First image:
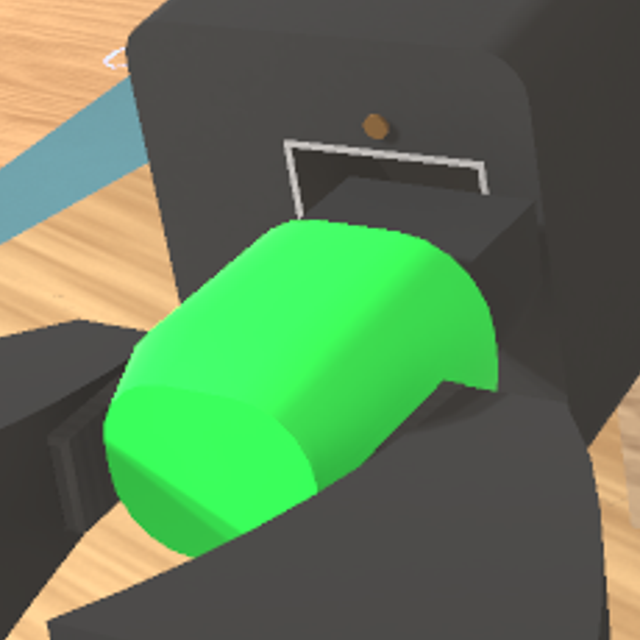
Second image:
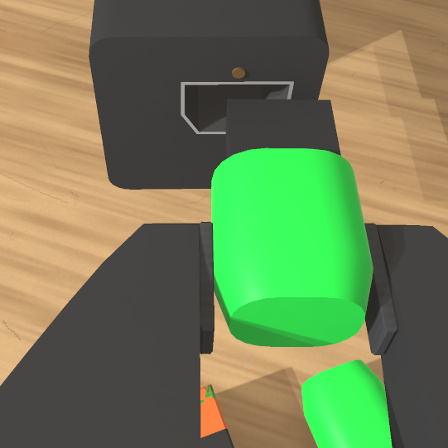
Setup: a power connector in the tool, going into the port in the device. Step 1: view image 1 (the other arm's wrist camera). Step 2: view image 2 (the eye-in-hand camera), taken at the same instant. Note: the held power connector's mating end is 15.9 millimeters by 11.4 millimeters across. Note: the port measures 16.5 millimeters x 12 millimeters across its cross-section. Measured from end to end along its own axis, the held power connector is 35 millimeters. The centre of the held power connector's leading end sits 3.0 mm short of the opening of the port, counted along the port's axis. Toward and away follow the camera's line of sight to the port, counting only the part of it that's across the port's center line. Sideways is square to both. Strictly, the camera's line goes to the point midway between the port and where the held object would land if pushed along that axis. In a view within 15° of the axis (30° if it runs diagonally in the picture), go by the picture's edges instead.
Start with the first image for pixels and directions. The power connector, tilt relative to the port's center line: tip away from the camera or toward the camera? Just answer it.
Away
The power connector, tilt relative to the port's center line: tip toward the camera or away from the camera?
Away
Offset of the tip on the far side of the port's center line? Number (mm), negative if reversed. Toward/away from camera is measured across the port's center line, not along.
-4.1
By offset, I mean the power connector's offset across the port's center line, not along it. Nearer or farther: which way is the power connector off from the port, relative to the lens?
Nearer
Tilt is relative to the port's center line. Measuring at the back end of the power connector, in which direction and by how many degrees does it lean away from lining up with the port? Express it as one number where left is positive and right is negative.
+3.9°
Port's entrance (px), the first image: (393, 223)
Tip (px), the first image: (449, 253)
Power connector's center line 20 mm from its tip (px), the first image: (319, 376)
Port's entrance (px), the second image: (234, 109)
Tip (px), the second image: (275, 123)
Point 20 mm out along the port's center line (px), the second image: (242, 214)
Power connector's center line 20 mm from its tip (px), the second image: (286, 227)
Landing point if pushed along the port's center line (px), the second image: (273, 109)
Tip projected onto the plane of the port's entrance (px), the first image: (465, 234)
